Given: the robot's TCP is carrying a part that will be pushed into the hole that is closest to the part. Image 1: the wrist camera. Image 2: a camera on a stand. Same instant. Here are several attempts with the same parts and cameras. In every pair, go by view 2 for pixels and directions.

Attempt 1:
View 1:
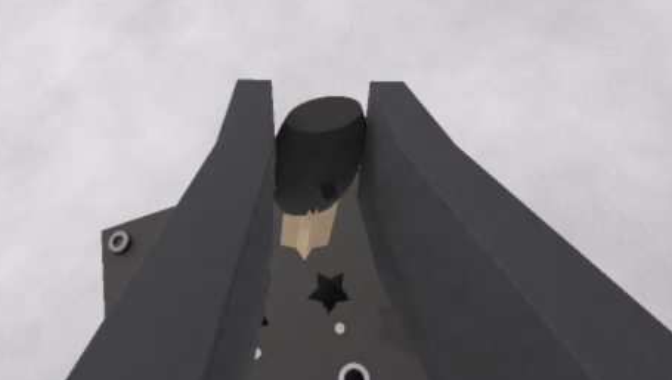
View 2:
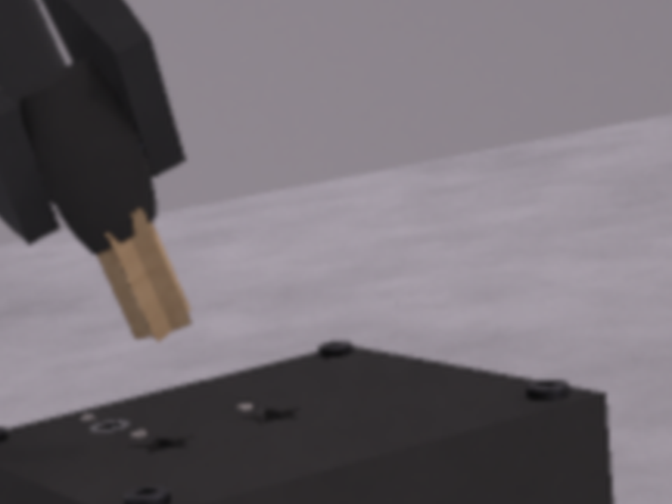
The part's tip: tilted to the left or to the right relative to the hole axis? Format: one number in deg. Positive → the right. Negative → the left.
15.7

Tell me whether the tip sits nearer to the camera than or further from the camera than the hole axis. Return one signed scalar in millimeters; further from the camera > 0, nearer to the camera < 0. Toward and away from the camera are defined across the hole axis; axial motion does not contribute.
-5.1

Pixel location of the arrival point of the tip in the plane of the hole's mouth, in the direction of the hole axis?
(183, 449)

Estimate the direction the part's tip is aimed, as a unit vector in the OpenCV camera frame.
[0.43, 0.82, 0.39]

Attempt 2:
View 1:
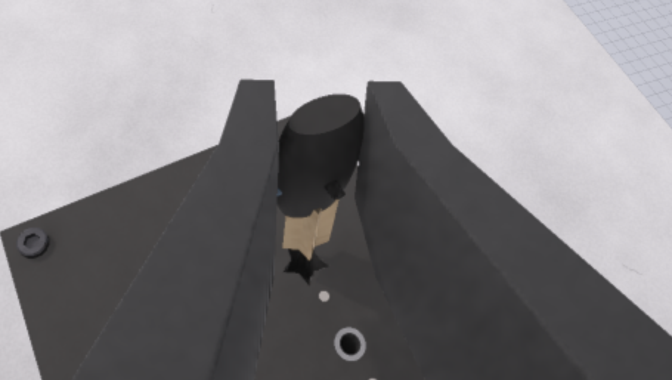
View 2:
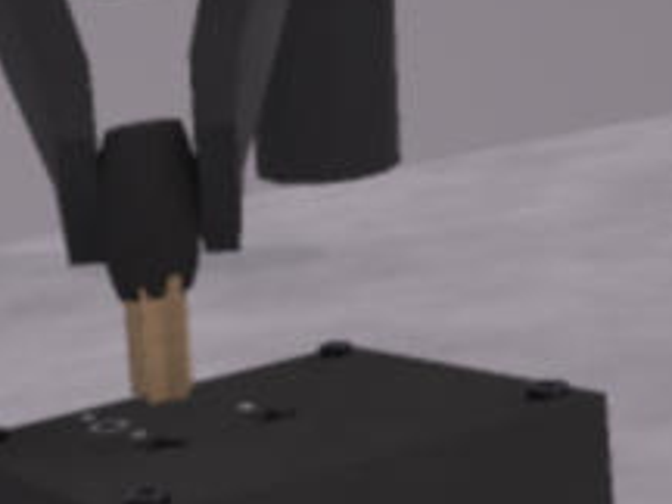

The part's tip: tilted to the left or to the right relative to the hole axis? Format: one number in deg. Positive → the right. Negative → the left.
-3.0

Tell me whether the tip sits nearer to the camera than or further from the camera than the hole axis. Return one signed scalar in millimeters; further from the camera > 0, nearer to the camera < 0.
-2.0

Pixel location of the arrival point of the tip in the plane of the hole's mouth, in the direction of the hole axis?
(171, 446)

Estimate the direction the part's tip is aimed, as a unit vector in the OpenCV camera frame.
[0.11, 0.92, 0.37]

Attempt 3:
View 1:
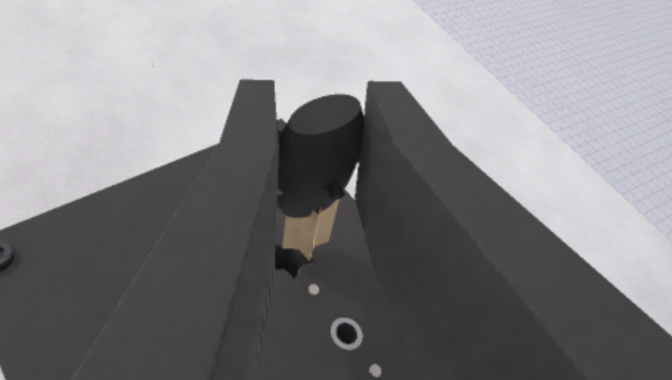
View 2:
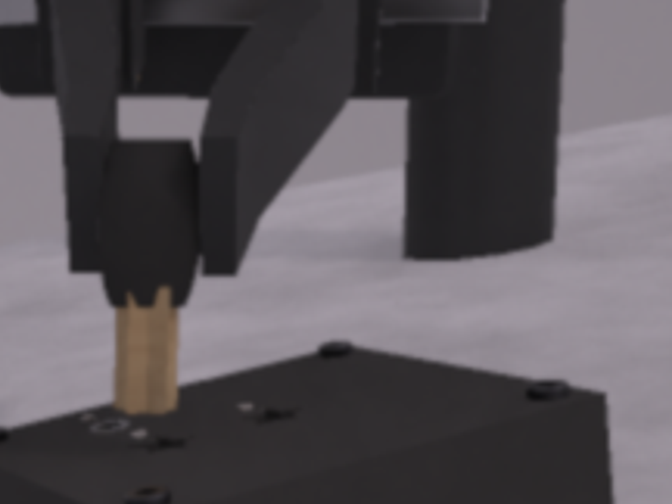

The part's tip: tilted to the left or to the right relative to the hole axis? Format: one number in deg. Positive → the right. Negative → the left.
-9.3

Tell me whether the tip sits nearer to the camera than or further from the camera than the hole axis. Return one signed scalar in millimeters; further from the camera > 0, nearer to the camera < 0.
-0.9

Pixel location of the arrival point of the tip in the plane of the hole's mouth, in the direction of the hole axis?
(150, 447)

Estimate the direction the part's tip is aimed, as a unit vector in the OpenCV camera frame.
[-0.01, 0.98, 0.20]

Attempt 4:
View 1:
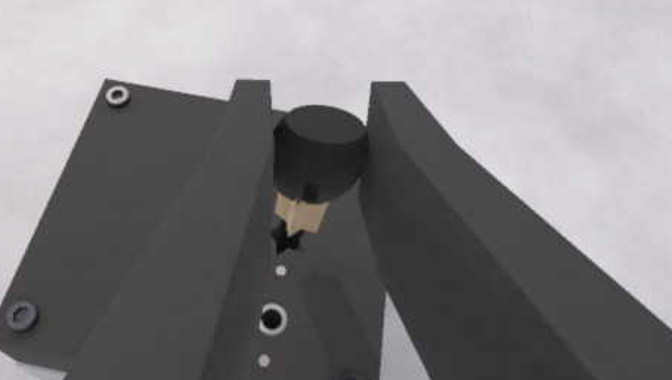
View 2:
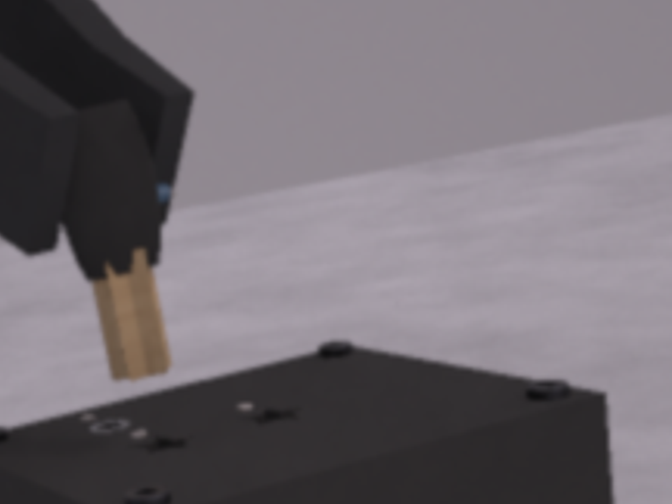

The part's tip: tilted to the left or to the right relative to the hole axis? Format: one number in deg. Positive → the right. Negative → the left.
3.7

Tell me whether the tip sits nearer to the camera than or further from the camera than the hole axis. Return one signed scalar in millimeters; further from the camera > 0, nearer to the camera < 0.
-0.6

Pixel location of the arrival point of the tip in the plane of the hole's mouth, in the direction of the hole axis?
(154, 446)

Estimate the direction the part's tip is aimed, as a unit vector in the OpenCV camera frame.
[0.22, 0.96, 0.20]
